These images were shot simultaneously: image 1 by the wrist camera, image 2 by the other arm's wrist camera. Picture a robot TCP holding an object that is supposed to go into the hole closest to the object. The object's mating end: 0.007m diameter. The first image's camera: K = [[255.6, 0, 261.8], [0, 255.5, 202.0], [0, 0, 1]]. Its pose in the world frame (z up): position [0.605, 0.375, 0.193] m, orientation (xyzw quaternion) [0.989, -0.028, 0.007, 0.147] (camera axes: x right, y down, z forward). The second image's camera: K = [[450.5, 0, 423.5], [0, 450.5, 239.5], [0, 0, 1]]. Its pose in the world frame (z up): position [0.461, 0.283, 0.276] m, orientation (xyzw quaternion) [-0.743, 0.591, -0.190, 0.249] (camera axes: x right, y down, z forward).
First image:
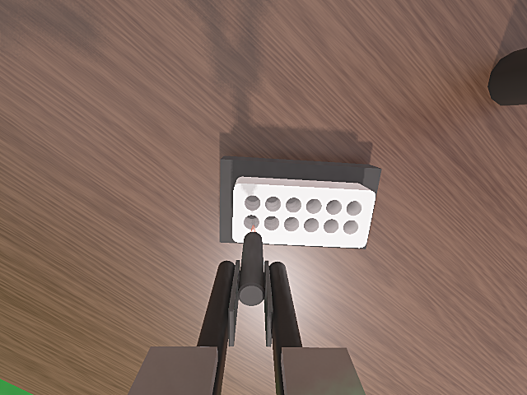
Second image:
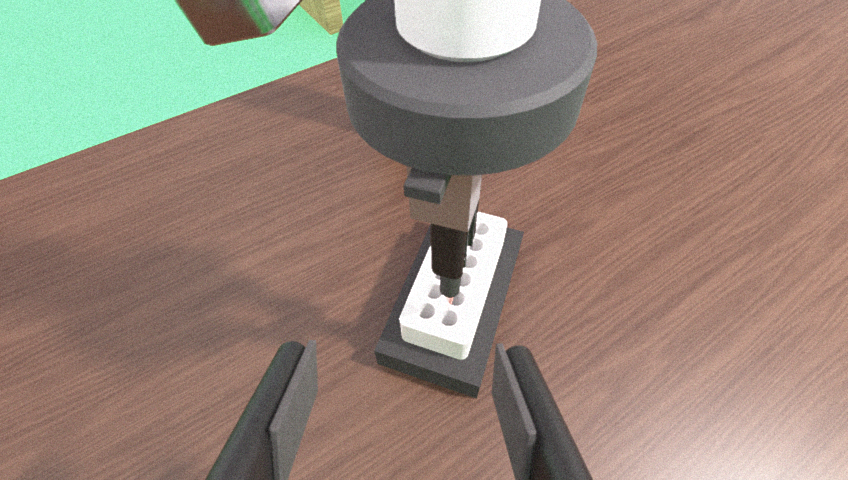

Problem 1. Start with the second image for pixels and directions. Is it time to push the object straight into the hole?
Yes. It's lined up and straight, so slide it straight in.
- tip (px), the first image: (253, 225)
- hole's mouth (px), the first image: (251, 222)
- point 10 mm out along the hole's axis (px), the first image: (251, 227)
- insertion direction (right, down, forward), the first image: [-0.02, -0.29, 0.96]
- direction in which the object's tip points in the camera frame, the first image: [-0.02, -0.29, 0.96]
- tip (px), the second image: (448, 308)
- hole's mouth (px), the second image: (448, 317)
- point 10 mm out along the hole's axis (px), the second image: (449, 310)
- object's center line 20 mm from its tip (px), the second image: (449, 293)
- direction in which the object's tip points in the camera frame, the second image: [0.02, 0.60, 0.80]
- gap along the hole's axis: 9.4 mm
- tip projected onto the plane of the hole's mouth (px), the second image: (448, 315)
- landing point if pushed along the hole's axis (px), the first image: (253, 221)
